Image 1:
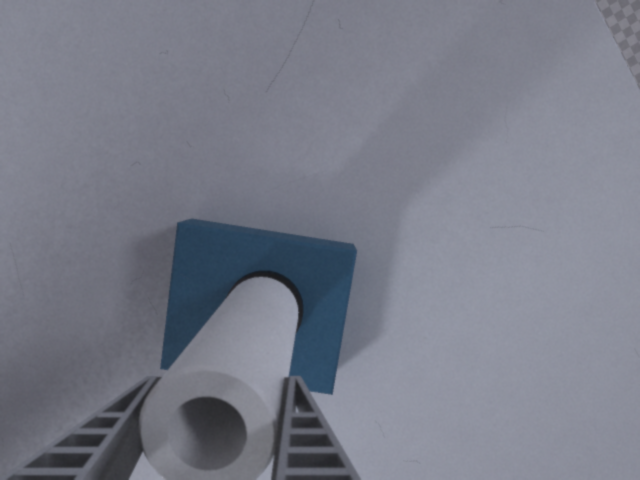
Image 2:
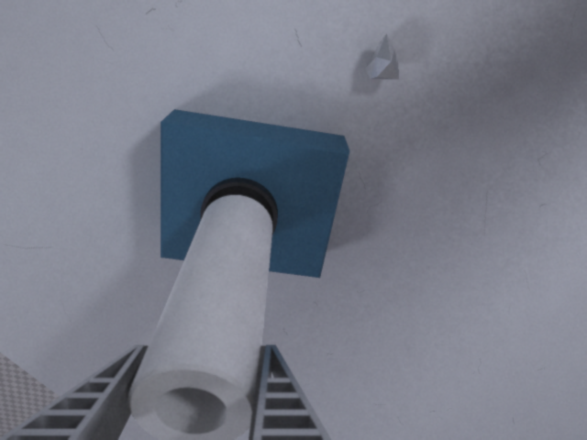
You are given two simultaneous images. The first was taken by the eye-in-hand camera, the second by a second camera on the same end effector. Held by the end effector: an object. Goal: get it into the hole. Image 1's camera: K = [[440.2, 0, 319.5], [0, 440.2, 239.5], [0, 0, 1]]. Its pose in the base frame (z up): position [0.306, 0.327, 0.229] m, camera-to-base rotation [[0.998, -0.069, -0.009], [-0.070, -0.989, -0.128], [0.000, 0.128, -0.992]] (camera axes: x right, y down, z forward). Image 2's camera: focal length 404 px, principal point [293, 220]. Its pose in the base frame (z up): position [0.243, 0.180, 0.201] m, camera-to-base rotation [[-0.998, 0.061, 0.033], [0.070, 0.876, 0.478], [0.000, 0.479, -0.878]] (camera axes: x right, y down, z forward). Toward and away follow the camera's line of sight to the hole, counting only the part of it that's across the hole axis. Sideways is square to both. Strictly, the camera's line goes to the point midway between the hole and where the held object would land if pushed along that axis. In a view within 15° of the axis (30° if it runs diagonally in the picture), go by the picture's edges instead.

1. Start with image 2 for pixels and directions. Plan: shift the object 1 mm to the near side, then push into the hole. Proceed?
Yes. It's already straight, so go ahead.

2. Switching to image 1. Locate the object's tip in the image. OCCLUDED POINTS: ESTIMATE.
[261, 312]

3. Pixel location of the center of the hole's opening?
[263, 311]

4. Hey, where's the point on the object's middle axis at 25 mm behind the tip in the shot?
[253, 331]

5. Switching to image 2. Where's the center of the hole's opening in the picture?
[239, 217]

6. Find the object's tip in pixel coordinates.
[237, 227]

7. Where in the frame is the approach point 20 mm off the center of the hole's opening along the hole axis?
[233, 239]

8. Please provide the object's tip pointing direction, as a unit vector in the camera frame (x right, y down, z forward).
[0.00, -0.48, 0.88]

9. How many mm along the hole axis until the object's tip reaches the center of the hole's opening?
7 mm

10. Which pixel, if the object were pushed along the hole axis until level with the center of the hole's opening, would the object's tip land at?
[238, 220]

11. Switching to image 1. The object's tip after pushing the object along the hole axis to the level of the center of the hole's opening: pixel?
[263, 308]
